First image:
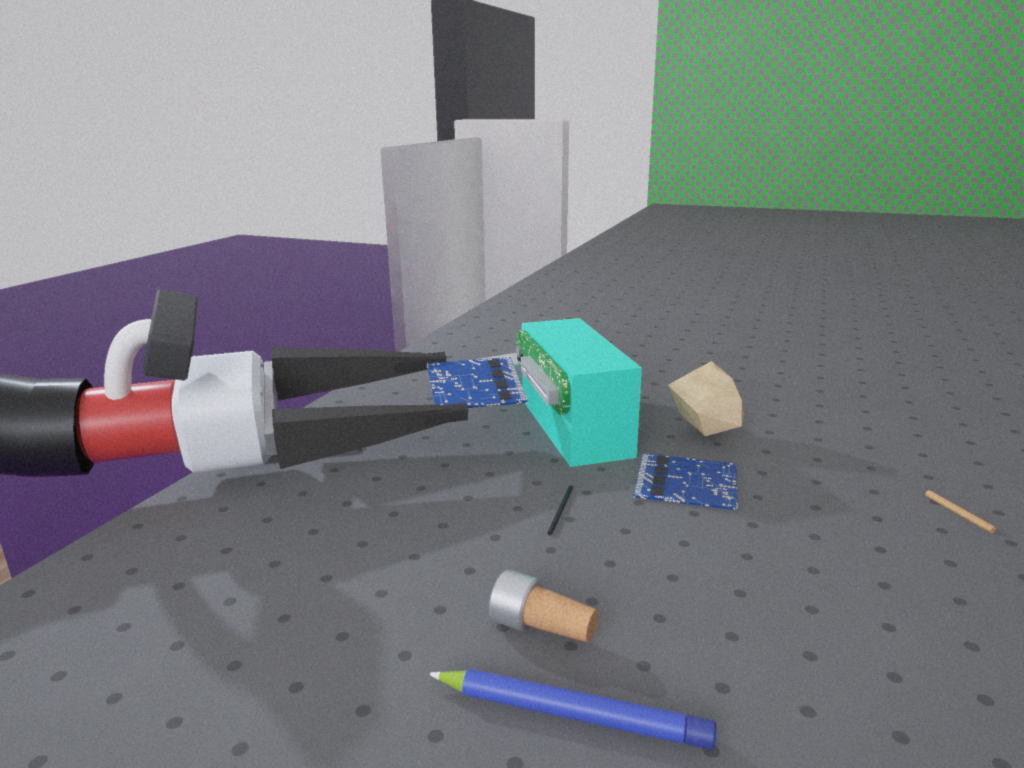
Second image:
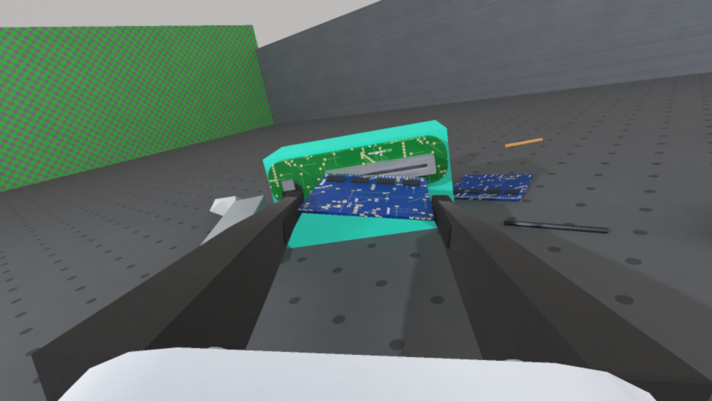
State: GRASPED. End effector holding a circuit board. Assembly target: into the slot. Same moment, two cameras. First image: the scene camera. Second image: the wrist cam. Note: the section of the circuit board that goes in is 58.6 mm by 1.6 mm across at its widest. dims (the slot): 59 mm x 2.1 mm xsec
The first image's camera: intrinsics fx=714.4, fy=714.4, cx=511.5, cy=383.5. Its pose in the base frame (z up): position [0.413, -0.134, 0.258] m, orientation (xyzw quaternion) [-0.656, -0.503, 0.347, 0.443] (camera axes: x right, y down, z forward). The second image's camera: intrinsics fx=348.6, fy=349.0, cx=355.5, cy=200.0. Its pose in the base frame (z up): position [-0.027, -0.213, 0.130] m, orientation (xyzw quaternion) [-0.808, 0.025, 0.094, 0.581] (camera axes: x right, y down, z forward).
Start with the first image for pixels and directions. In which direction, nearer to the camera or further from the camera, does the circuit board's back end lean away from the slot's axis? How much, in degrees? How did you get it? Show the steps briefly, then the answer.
If it were straight, the circuit board would be seen about 76° from end-on
It's seen about 79° from end-on
Its back end leans 79 - 76 = 3° further from the camera, so its leading end points nearer to the camera
So: 3 degrees further

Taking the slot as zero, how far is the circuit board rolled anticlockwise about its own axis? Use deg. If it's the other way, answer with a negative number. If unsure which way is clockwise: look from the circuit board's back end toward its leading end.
-11

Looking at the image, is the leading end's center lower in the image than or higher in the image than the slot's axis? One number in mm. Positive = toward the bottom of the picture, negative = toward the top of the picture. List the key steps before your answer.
Leading end at (518, 378), slot at (533, 379)
Gap along the axis ≈ 10.1 mm
Pushed straight in, it lands at (532, 377)
Its miss has a component of 2.7 px toward the top of the picture
Scale that way ≈ 1.42 px/mm
Offset = 2.7 / 1.42 = 1.9 mm
So: -1.9

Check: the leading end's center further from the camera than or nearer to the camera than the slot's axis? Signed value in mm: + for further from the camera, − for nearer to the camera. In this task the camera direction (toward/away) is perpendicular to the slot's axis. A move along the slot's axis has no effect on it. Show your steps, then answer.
The first image: leading end at (518, 378), slot at (533, 379)
The second image: leading end at (375, 176), slot at (379, 173)
Let g be the gap along the axis, d the offset away from the first image's camera, and s the offset downward in the first image
s ≈ -1.9 mm
In the first image it looks 10.2 mm out along the axis: 0.97 g + 0.26 d = 10.2
In the second image it looks -2.5 mm across the axis (right is positive): -0.85 d + 0.53 s = -2.5
Solving: g = 10.0 mm, d = 1.8 mm
So: 1.8

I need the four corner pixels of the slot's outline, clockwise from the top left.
(522, 364), (546, 393), (546, 396), (522, 367)

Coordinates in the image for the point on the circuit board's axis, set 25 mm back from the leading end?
(483, 381)

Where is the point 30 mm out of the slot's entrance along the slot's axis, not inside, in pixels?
(492, 384)

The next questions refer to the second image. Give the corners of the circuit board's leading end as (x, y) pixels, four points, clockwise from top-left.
(328, 172), (423, 177), (423, 180), (328, 175)

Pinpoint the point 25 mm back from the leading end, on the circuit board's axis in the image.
(371, 189)

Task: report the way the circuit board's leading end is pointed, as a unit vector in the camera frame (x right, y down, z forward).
[0.13, -0.33, 0.93]

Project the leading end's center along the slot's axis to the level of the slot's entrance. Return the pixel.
(375, 172)

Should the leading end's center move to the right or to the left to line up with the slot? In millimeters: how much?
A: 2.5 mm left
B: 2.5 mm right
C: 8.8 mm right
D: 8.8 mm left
B

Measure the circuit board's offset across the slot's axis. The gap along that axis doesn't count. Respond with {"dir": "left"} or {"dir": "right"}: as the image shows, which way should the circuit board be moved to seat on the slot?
{"dir": "right"}
